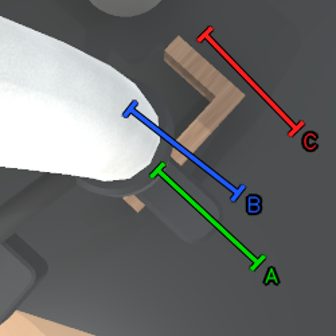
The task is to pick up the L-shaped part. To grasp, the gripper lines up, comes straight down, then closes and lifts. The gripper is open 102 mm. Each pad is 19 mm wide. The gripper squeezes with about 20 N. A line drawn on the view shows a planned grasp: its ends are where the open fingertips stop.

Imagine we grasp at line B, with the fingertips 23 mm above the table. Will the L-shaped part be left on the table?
No
